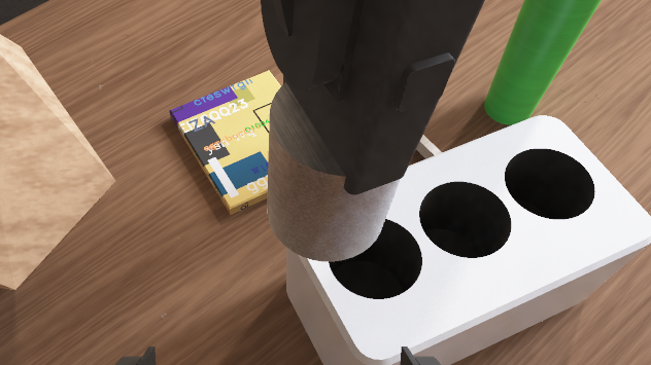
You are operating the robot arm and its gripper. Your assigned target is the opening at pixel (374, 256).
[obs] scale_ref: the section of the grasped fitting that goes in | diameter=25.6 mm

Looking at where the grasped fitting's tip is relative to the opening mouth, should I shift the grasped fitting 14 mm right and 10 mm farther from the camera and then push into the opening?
No. Swing the grasped fitting's tail end 2° left, pivoting on its bottom. Then make that move, and guide it straight in.
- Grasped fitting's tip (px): (324, 213)
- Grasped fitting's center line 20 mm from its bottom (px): (336, 153)
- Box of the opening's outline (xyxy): [328, 217, 422, 299]
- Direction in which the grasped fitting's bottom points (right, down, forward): [-0.03, 0.47, 0.88]
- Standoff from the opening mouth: 31 mm
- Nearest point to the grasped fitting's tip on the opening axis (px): (394, 190)
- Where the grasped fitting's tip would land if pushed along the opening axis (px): (317, 276)
